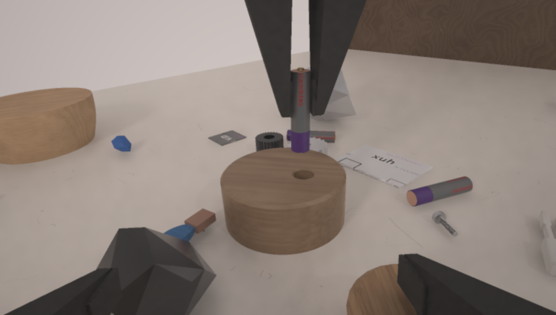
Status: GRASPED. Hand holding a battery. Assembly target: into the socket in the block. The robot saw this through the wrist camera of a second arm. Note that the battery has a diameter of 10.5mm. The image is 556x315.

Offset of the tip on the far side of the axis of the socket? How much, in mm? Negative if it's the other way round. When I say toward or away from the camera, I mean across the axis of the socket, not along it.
1
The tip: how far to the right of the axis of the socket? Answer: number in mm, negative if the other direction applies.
-2
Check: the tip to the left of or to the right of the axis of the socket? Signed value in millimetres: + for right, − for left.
-2
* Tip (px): (300, 149)
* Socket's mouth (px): (303, 173)
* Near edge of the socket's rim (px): (303, 178)
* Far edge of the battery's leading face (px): (300, 146)
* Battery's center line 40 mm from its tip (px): (300, 78)
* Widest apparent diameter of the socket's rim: 21 px
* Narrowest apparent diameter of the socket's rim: 10 px
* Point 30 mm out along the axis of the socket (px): (302, 124)
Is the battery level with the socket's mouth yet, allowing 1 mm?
No
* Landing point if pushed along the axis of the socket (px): (300, 173)
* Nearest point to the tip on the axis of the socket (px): (303, 150)
